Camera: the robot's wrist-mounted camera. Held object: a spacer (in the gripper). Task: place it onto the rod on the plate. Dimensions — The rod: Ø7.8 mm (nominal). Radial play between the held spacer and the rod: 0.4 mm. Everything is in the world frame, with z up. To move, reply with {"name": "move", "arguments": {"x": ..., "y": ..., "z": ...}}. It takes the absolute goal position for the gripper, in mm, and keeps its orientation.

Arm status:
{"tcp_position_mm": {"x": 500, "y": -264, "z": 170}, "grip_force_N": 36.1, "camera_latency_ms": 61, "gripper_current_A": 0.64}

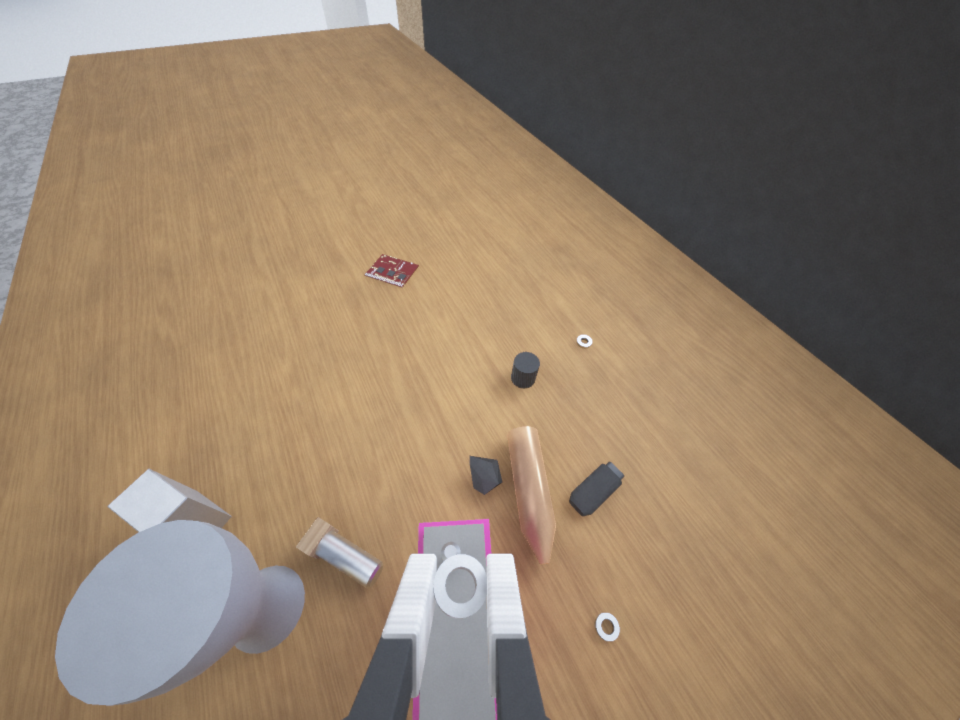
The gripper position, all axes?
{"x": 500, "y": -264, "z": 170}

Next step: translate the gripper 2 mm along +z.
{"name": "move", "arguments": {"x": 500, "y": -264, "z": 172}}
